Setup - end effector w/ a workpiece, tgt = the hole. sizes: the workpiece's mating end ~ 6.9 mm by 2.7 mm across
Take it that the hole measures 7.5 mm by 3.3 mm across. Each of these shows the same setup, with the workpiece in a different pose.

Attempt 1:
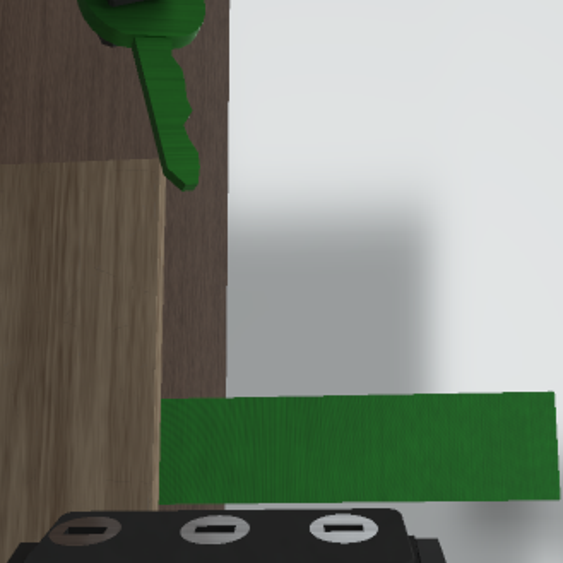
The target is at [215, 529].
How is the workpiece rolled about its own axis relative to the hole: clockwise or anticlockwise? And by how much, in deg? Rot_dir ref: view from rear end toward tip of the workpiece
anticlockwise, 29 deg

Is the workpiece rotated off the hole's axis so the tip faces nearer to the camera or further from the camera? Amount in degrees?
nearer, 19 deg
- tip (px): [189, 187]
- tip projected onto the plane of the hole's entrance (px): [206, 529]
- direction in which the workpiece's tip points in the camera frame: [0.25, 0.97, -0.03]
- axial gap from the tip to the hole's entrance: 61.6 mm

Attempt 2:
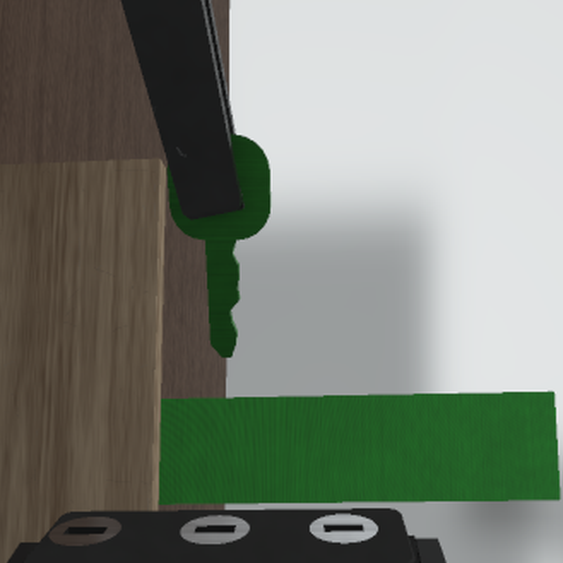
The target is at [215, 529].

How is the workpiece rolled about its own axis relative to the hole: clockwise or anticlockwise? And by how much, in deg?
0 deg

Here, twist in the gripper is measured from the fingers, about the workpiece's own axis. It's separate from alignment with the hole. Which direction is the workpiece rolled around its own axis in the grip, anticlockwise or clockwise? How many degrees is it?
0 deg

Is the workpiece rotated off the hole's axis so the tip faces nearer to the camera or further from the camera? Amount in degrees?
further, 3 deg
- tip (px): [227, 356]
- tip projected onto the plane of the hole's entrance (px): [231, 470]
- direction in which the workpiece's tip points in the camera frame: [0.00, 0.95, 0.30]
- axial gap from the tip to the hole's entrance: 27.0 mm

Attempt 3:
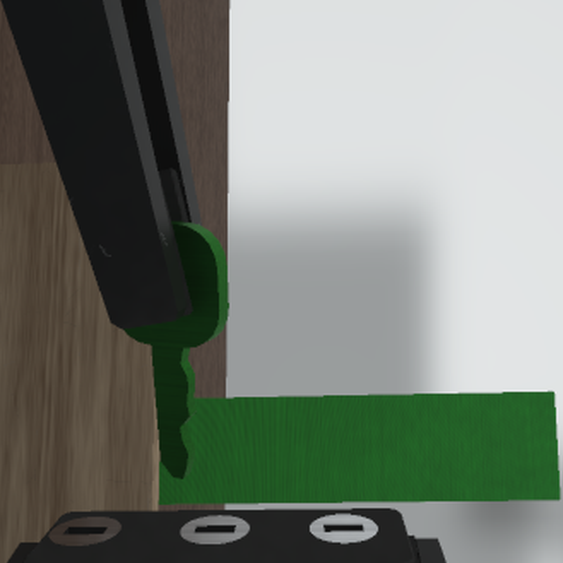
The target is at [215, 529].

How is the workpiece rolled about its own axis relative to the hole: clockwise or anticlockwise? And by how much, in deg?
clockwise, 19 deg

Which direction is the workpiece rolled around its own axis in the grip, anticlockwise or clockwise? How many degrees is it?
clockwise, 9 deg

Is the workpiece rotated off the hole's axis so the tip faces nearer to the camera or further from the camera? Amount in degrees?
further, 5 deg
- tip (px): [181, 475]
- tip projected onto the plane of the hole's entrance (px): [184, 525]
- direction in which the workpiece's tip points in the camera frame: [0.00, 0.94, 0.33]
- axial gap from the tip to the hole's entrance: 10.1 mm

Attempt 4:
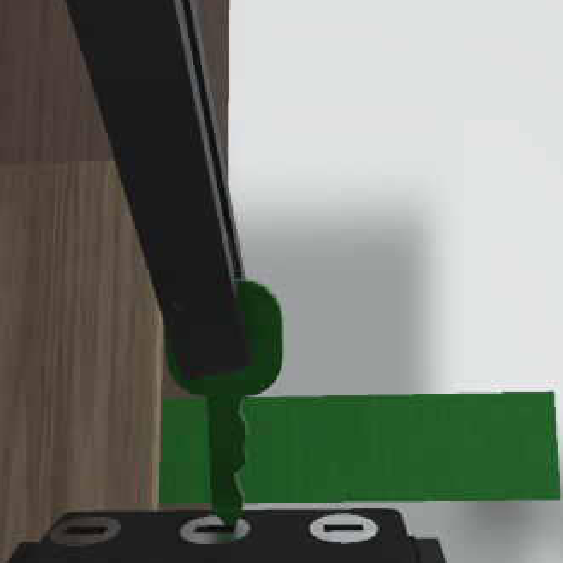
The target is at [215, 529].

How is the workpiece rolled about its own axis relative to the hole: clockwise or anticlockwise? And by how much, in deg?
clockwise, 2 deg

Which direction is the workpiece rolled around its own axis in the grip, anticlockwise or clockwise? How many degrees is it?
0 deg

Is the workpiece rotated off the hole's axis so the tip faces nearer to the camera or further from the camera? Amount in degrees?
0 deg
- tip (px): [231, 522]
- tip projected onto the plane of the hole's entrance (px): [231, 522]
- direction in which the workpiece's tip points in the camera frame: [0.00, 0.97, 0.26]
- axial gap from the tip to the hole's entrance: 0.2 mm

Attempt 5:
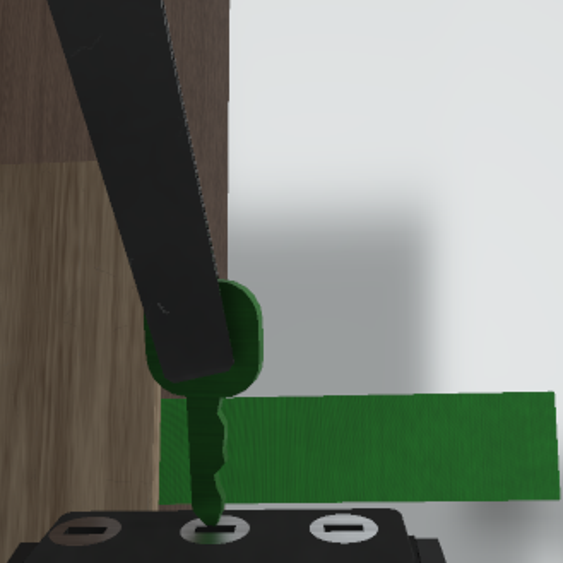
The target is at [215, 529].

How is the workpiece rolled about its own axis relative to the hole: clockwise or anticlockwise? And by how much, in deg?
clockwise, 9 deg

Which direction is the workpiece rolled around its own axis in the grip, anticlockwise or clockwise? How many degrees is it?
clockwise, 16 deg

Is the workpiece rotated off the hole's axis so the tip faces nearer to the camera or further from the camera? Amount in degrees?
0 deg
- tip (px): [212, 522]
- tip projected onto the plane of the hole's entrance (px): [212, 523]
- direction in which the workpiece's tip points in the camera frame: [0.00, 0.97, 0.26]
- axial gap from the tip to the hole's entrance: 0.1 mm

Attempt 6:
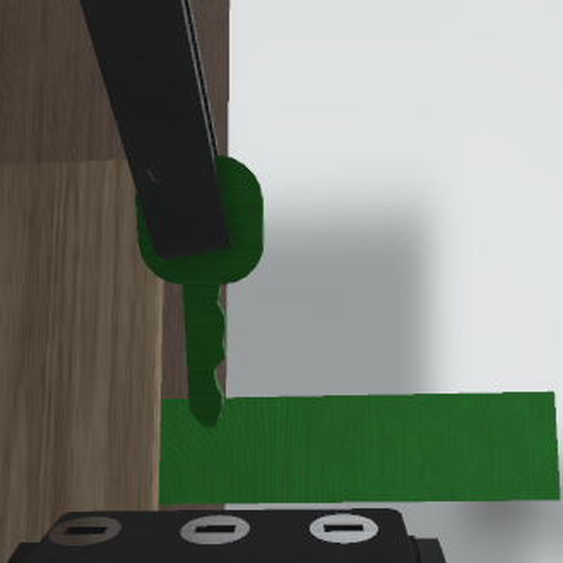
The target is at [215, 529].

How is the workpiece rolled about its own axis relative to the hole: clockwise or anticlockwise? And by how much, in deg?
0 deg

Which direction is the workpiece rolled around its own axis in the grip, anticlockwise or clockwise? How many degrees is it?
clockwise, 2 deg

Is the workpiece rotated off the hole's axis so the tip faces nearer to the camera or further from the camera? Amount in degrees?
0 deg
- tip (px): [210, 425]
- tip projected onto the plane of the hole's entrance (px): [215, 529]
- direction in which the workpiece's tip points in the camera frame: [0.00, 0.97, 0.26]
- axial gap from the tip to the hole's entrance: 20.5 mm

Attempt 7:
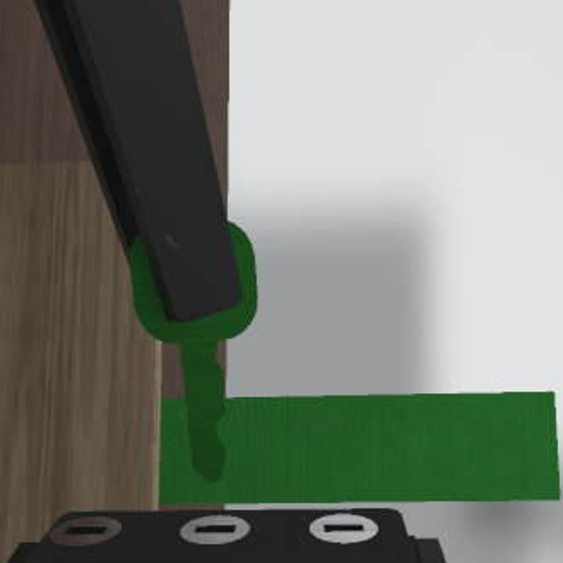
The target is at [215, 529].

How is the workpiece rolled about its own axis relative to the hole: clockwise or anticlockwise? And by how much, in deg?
anticlockwise, 16 deg

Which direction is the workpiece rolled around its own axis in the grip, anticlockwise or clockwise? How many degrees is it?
clockwise, 12 deg

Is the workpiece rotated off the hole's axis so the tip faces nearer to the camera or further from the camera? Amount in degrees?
nearer, 2 deg
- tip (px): [213, 479]
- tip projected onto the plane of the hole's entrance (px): [215, 533]
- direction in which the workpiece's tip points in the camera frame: [0.05, 0.97, 0.23]
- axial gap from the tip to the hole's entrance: 10.7 mm

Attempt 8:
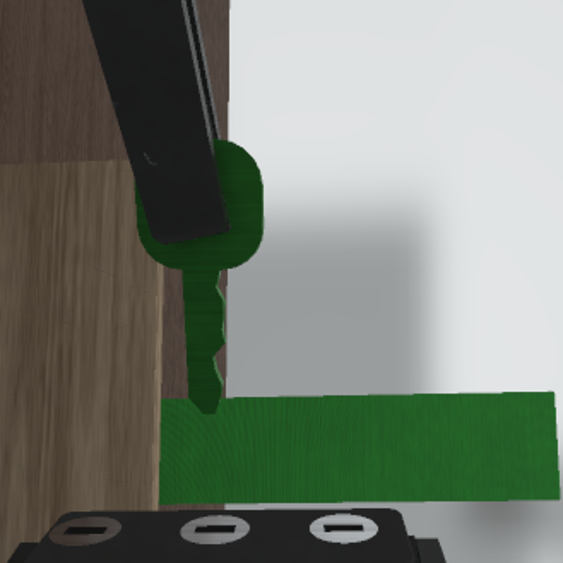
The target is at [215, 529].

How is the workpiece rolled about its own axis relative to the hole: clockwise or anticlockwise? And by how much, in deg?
0 deg

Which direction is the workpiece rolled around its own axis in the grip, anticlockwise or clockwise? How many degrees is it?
0 deg

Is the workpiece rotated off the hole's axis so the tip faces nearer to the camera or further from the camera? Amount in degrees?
0 deg
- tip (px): [209, 412]
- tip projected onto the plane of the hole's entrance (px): [215, 529]
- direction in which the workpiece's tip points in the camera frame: [0.00, 0.97, 0.26]
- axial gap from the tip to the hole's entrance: 23.0 mm
